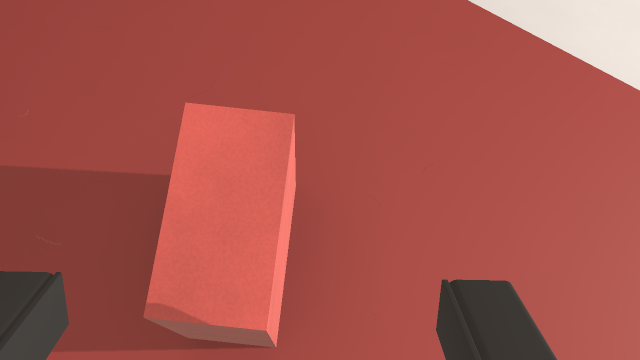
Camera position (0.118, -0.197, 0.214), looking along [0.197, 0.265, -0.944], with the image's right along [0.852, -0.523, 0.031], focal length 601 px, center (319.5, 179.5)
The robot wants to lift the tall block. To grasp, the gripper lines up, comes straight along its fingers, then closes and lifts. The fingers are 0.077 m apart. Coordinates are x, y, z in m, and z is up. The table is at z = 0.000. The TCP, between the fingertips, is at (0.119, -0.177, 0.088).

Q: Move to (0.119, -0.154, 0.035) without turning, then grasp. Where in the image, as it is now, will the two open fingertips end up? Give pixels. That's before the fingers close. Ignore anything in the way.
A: (101, 256) and (359, 261)

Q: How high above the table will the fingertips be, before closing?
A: 0.035 m

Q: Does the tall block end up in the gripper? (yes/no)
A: yes

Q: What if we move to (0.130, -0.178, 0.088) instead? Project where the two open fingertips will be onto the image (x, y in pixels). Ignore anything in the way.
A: (119, 271) and (485, 278)
